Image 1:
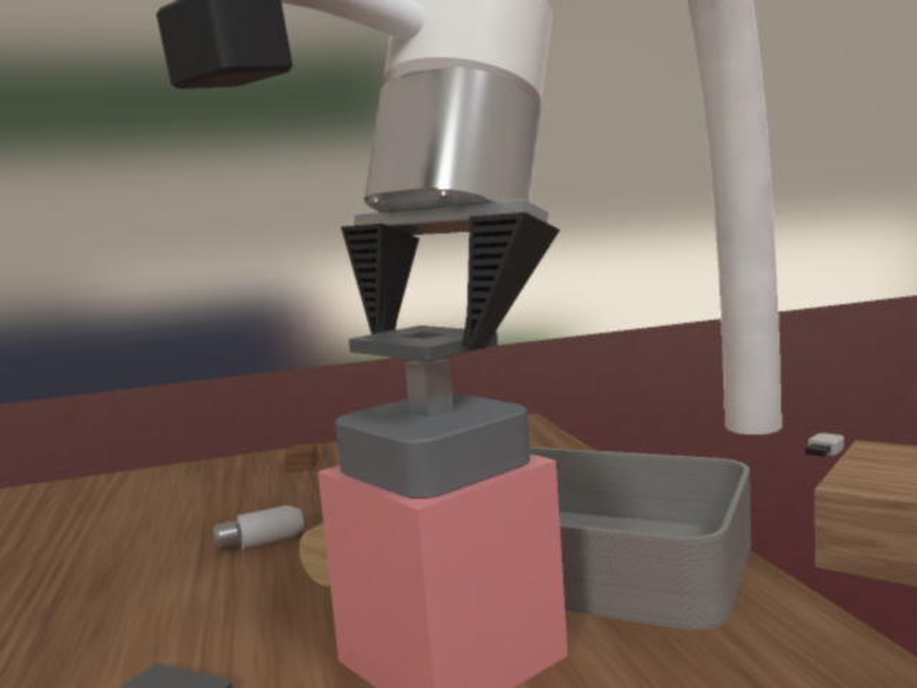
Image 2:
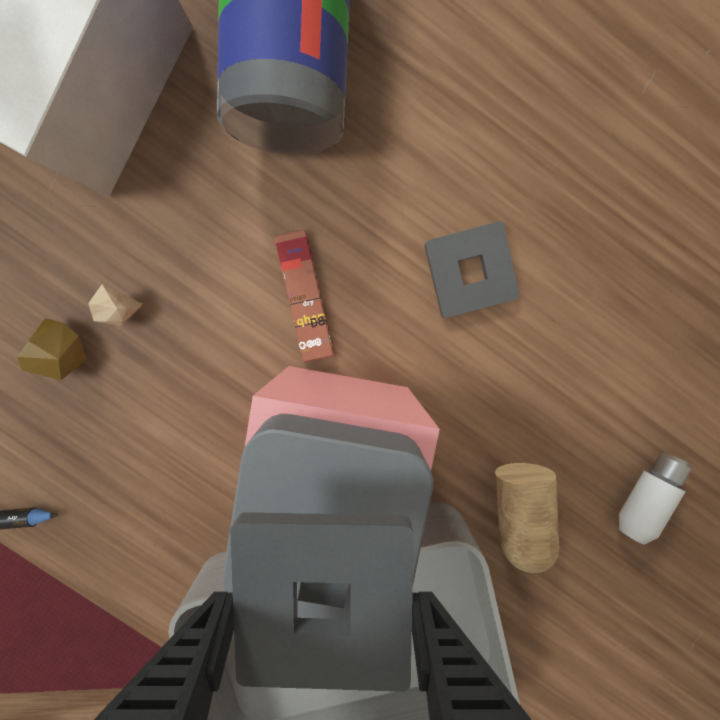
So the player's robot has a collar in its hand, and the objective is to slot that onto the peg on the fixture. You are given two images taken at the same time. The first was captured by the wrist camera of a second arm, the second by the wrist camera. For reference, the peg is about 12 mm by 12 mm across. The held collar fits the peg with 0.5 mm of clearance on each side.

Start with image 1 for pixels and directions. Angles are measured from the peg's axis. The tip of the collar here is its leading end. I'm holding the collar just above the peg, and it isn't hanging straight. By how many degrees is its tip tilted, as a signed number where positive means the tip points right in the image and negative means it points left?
-2°
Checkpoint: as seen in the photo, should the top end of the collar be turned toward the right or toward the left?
left
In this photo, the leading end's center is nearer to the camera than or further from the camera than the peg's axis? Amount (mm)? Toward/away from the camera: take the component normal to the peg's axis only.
0.5 mm nearer
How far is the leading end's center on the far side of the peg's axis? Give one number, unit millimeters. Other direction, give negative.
-0.5
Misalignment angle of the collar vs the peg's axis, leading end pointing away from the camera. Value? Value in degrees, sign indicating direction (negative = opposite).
0
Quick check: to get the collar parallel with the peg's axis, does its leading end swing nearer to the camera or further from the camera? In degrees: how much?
0°
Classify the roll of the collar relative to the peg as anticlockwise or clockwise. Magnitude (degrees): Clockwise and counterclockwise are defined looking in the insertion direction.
10° anticlockwise
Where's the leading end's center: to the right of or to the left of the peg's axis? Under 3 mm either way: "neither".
neither
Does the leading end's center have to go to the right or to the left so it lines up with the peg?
right
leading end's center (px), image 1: [424, 348]
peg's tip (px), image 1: [427, 361]
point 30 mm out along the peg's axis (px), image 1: [420, 282]
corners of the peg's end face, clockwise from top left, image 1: [404, 362], [429, 357], [449, 359], [424, 365]
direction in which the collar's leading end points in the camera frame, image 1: [0.04, 0.99, 0.16]
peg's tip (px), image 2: [324, 582]
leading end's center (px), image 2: [324, 593]
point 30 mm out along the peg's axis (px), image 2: [313, 693]
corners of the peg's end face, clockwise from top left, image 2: [305, 556], [352, 564], [344, 608], [297, 600]
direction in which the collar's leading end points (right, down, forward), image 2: [0.03, -0.12, 0.99]
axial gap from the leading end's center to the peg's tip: 5.1 mm
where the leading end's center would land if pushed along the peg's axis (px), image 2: [325, 579]
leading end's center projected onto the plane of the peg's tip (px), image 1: [425, 361]
